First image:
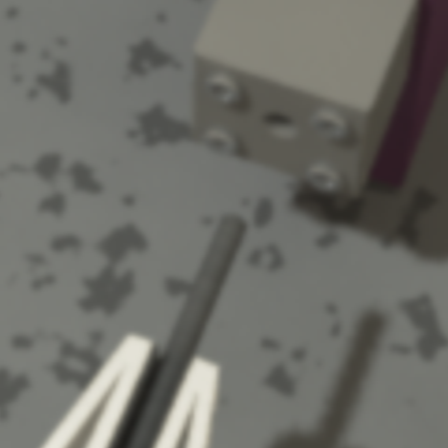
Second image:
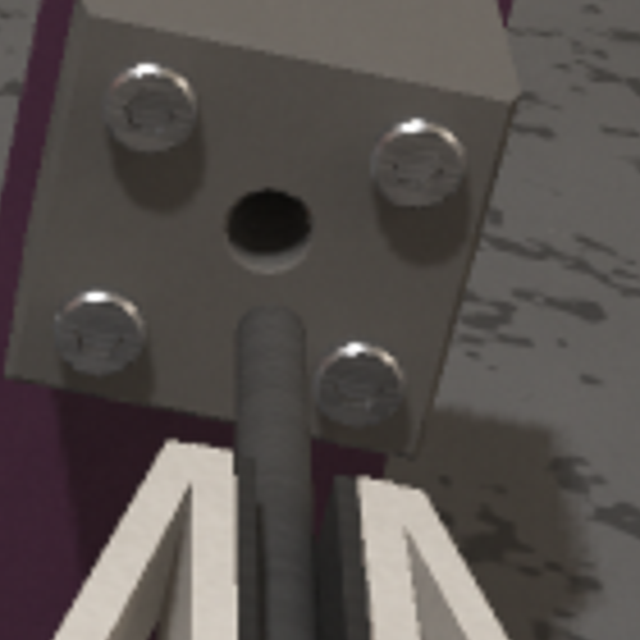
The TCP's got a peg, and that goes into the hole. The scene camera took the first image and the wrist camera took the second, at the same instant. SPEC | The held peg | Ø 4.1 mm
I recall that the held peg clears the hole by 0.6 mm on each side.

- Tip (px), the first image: [235, 220]
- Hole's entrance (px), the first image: [280, 125]
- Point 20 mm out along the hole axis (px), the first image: [234, 234]
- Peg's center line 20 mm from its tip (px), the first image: [184, 339]
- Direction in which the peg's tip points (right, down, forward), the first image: [0.34, -0.73, 0.59]
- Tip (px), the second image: [270, 332]
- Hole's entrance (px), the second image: [268, 230]
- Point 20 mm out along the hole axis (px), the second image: [273, 365]
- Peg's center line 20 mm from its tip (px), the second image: [273, 503]
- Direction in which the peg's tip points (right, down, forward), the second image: [0.01, -0.43, 0.90]
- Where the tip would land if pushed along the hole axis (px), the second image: [266, 210]
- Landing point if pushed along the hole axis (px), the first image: [278, 120]

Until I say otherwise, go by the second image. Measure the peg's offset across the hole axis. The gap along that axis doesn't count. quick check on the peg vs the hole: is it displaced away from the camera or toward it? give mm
toward the camera, 1.4 mm

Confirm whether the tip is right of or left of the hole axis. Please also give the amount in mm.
0.1 mm left

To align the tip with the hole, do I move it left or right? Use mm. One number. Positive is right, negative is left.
0.1

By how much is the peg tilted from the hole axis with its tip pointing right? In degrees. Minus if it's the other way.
0

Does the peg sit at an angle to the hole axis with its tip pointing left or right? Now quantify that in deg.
0 degrees
